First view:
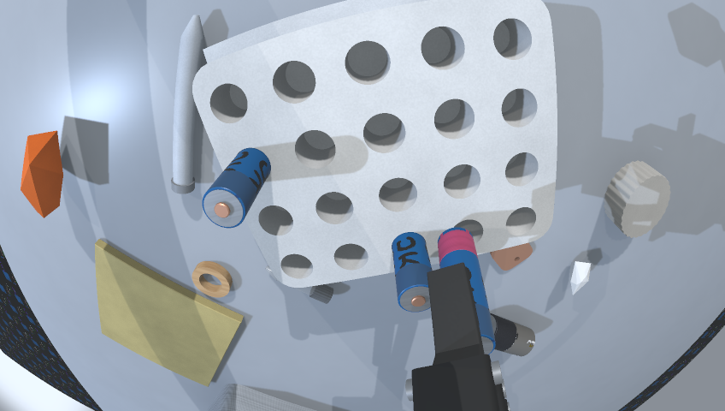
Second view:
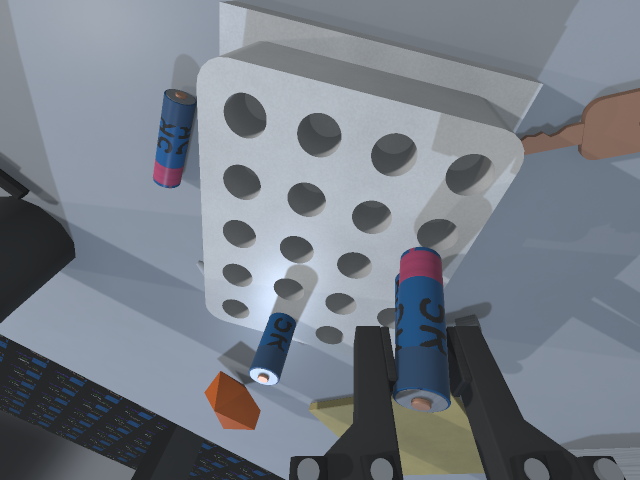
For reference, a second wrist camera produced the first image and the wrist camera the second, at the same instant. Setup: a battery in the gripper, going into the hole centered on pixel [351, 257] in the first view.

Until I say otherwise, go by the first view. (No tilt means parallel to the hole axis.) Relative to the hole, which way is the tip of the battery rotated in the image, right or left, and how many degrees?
Right, 7 degrees

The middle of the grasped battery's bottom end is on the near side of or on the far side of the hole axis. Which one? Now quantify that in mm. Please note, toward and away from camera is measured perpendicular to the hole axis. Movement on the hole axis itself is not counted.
Near side, 7.0 mm

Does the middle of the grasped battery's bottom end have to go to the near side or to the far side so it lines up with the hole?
Far side
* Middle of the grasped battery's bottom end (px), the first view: (455,241)
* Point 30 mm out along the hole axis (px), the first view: (348,310)
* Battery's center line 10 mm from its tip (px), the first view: (458,258)
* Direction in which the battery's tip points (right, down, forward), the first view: [0.10, -0.53, 0.84]
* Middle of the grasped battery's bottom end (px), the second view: (420,260)
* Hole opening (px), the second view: (393,318)
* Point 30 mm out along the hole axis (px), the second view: (392,378)
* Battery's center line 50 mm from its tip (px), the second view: (421,401)
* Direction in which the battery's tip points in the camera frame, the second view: [0.21, -0.68, 0.70]
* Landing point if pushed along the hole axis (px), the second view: (419,245)
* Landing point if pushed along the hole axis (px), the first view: (450,229)

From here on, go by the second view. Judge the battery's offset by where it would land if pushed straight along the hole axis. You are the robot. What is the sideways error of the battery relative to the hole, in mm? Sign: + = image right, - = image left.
+11.4 mm

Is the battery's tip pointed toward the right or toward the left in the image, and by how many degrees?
Toward the right, 3°

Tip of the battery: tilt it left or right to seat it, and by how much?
Left by 3°
